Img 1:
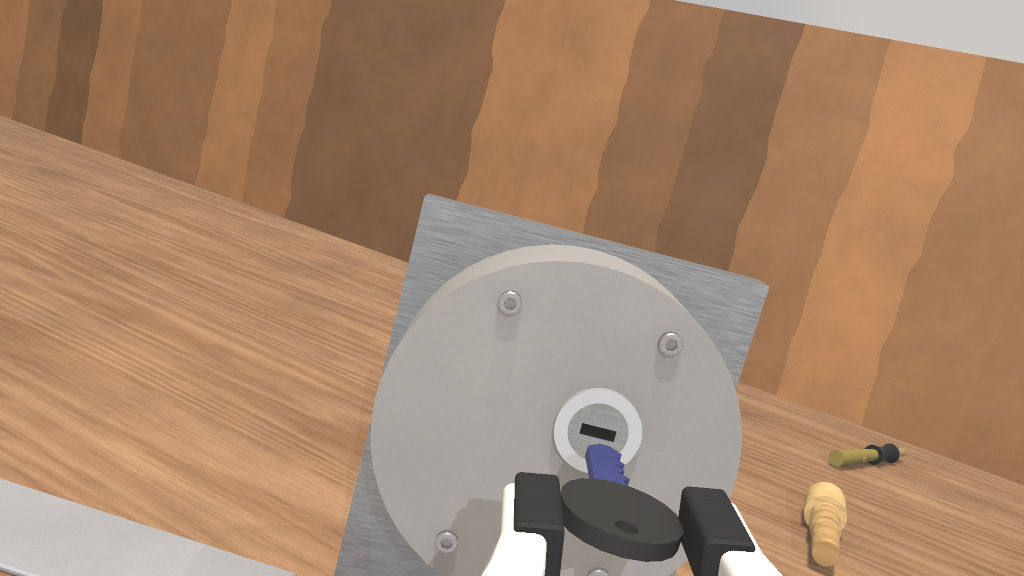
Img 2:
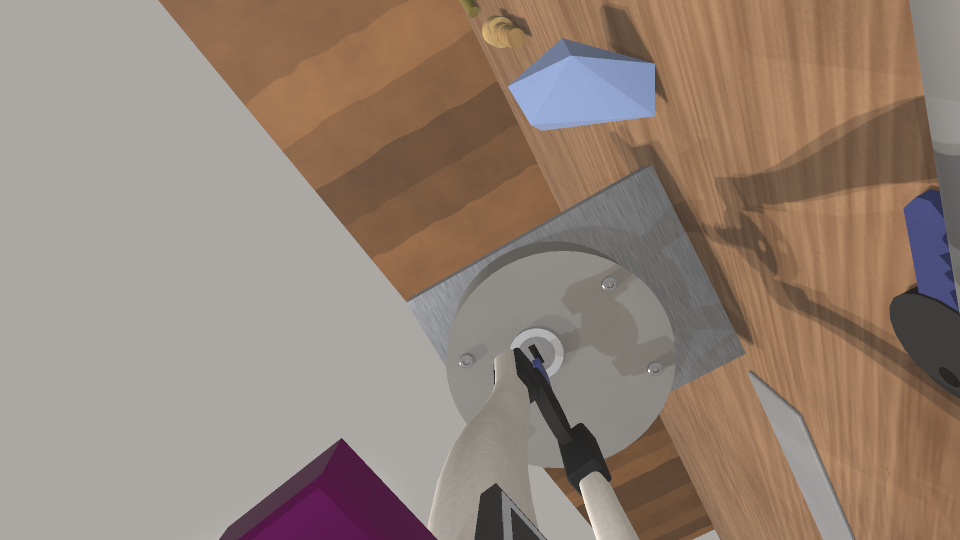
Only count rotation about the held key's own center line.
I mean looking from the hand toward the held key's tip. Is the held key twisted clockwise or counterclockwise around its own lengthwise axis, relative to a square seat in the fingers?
Clockwise
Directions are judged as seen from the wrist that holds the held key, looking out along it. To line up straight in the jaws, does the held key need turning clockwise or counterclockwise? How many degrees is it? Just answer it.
Counterclockwise, 10 deg
